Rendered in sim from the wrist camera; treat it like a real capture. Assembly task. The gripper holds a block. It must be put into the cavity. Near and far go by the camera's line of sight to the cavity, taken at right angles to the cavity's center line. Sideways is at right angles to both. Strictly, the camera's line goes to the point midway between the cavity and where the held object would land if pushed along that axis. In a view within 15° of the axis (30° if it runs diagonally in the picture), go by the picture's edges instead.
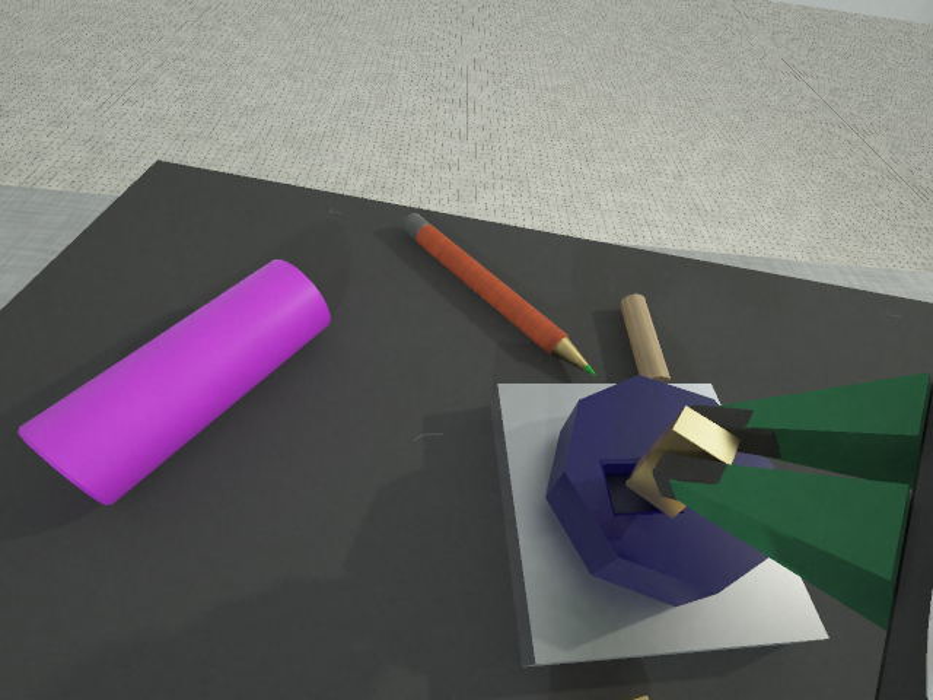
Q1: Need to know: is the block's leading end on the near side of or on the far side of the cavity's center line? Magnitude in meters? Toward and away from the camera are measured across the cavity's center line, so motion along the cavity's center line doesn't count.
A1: near side, 0.0020 m

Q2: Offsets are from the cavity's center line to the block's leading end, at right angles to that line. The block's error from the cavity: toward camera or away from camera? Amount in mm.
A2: Toward camera, 2.0 mm.

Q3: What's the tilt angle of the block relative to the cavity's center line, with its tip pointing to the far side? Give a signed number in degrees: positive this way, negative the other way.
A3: -6

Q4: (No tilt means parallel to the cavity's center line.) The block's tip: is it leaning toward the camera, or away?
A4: toward

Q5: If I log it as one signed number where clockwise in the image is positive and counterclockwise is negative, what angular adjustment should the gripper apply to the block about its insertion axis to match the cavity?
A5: -44°

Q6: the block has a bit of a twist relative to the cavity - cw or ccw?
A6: cw

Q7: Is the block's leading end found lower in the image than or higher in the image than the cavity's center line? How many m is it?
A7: lower, 0.0033 m

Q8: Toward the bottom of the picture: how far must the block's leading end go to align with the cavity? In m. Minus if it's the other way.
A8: -0.0033

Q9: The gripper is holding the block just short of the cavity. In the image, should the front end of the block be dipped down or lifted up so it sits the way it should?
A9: up

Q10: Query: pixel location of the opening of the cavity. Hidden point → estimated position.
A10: (640, 485)

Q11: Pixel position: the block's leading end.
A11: (654, 489)

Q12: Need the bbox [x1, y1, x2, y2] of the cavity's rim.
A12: [603, 461, 679, 511]

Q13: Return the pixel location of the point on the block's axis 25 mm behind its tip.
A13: (698, 443)

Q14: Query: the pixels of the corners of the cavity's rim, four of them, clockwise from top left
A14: (603, 462), (662, 461), (679, 509), (616, 511)

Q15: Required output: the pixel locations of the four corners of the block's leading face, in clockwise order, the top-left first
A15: (638, 462), (683, 493), (672, 518), (624, 485)

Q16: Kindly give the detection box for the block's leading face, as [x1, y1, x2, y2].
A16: [624, 462, 683, 518]

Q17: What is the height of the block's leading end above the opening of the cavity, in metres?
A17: 0.0071 m

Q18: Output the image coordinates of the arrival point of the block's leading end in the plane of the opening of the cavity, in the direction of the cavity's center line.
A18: (644, 497)

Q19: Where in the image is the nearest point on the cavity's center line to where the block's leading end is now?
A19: (650, 476)
